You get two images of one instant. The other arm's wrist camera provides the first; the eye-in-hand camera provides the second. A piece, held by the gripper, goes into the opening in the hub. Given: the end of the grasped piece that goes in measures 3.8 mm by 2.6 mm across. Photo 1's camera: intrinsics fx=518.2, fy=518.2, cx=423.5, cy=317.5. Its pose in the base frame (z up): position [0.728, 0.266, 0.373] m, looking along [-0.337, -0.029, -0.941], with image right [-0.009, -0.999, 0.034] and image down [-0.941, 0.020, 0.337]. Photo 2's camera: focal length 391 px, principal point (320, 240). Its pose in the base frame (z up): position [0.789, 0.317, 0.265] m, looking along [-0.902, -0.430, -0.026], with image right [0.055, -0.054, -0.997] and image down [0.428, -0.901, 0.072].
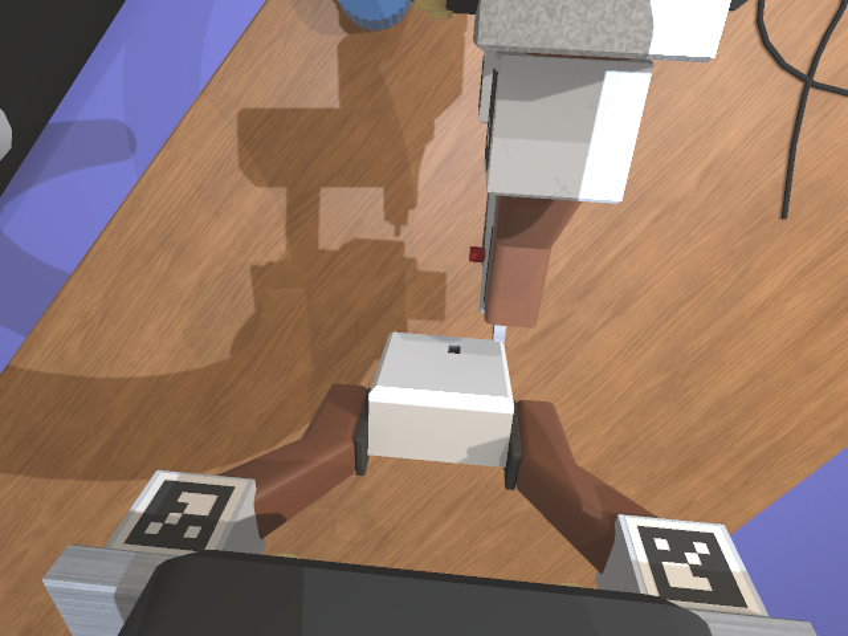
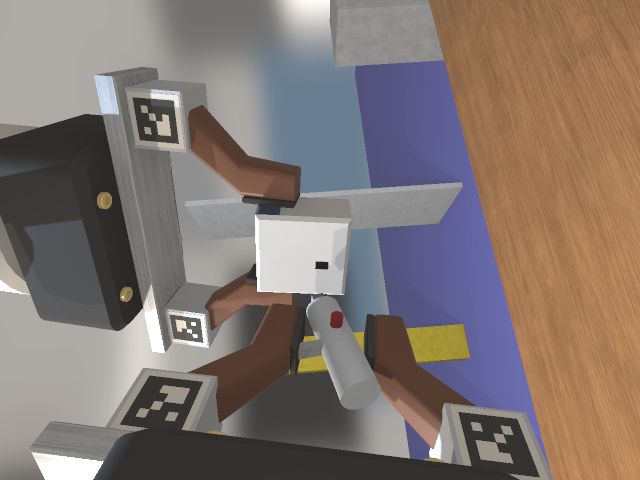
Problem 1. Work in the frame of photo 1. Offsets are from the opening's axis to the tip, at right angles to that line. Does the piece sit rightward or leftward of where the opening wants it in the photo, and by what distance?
Rightward, 9.8 mm
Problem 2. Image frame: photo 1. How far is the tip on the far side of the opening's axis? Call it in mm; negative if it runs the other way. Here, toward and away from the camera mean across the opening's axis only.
-0.5
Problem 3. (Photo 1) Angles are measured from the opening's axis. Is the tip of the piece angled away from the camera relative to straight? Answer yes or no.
no
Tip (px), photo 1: (498, 340)
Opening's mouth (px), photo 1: (454, 349)
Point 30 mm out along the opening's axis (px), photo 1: (465, 222)
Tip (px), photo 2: (316, 296)
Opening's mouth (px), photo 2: (321, 265)
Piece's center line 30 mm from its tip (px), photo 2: (348, 366)
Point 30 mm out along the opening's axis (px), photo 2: (323, 329)
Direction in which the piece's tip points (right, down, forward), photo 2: [-0.28, -0.48, 0.83]
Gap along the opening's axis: 3.7 mm
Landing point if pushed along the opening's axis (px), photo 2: (316, 289)
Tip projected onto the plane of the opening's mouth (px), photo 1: (496, 355)
